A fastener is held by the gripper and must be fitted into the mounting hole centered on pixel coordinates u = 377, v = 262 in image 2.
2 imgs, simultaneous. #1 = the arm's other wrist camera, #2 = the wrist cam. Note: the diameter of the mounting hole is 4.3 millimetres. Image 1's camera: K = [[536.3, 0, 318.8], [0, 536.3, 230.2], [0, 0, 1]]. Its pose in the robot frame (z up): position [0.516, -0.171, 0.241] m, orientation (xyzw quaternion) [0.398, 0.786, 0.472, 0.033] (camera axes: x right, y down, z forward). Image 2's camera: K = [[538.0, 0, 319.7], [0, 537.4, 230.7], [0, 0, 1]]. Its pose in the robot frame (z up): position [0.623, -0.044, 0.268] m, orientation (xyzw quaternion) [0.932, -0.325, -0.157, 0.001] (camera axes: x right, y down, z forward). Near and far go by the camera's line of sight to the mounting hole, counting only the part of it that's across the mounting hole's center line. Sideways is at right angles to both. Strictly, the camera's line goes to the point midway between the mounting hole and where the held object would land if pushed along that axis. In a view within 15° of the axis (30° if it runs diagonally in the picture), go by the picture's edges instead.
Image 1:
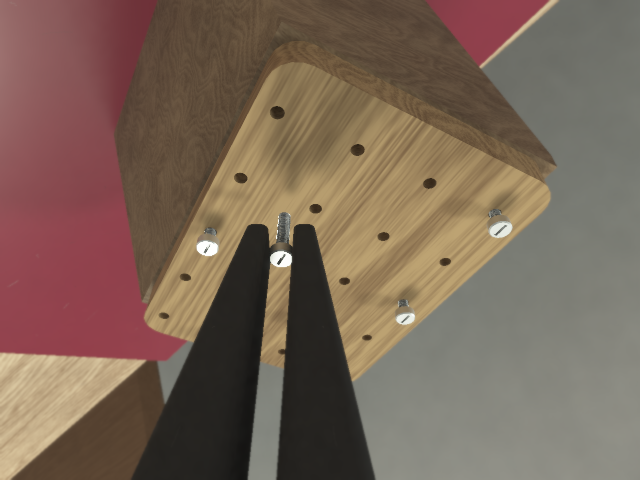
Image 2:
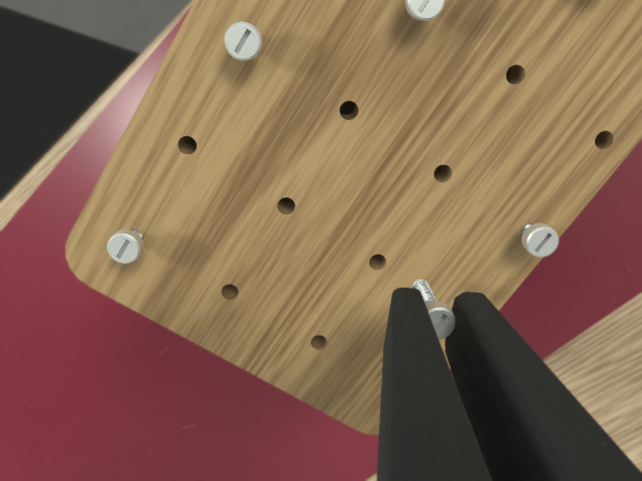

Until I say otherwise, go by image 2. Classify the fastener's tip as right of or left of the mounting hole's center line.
right
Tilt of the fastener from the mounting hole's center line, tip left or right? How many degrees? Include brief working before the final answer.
Tip at (420, 286)
10 mm back along its center line: (429, 305)
If it were straight, that would be at (429, 305)
The difference has a component of 0.1 px right
At about 4.5 px/mm, that's 0.1 / 4.5 = 0.0 mm
Its back end leans asin(0.0 / 10) = 0° that way
Answer: 0°
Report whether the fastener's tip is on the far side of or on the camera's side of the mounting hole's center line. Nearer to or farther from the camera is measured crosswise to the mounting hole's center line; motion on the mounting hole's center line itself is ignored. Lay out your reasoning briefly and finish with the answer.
Image 2: tip at (420, 286), mounting hole at (377, 262)
Image 1: tip at (284, 216), mounting hole at (315, 208)
Let g be the gap along the axis, d the offset away from image 2's camera, and s the offset to the right in image 2
s ≈ 7.5 mm
In image 2 it looks 8.7 mm out along the axis: 0.39 g + 0.92 d - 0.07 s = 8.7
In image 1 it looks 2.5 mm out along the axis: 0.66 g - 0.66 d + 0.35 s = 2.5
Solving: g = 6.9 mm, d = 7.1 mm
Answer: far side
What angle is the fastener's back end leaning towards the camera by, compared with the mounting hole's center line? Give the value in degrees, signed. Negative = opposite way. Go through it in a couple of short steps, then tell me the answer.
Tip at (420, 286)
10 mm back along its center line: (429, 305)
If it were straight, that would be at (429, 305)
The difference has a component of 0.0 px away from the camera
At about 3.98 px/mm, that's 0.0 / 3.98 = 0.0 mm
Its back end leans asin(0.0 / 10) = 0° that way
Answer: 0
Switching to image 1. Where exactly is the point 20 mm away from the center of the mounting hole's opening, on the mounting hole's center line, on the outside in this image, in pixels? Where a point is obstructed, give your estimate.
(315, 251)
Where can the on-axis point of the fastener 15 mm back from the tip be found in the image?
(282, 249)
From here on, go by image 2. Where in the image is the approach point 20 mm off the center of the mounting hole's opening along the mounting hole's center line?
(388, 296)
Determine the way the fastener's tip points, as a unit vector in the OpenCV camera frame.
[-0.02, -0.32, 0.95]
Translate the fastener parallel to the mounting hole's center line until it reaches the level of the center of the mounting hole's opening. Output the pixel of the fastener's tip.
(415, 275)
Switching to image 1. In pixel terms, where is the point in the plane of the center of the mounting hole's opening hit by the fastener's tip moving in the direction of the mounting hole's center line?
(285, 202)
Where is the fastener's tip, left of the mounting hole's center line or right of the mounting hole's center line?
left
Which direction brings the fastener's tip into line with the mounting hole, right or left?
right
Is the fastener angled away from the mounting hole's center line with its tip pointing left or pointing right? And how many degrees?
0°
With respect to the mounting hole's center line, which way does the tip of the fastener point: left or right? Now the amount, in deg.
0°
